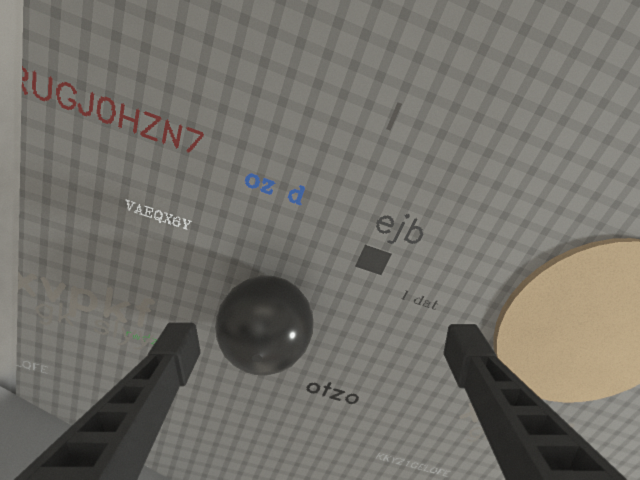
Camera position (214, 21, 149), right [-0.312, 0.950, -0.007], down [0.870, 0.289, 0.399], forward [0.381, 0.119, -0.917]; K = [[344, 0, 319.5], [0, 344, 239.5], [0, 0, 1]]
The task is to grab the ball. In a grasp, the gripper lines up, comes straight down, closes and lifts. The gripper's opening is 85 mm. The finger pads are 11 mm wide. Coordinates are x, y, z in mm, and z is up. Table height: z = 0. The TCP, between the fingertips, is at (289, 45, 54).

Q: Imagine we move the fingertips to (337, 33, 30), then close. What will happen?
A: A finger catches its edge, and pushes it aside.

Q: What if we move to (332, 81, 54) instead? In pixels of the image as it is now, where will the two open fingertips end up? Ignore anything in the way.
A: (267, 441) and (477, 443)

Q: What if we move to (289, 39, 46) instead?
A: (190, 319) and (422, 320)

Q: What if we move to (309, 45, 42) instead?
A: (200, 356) and (412, 357)
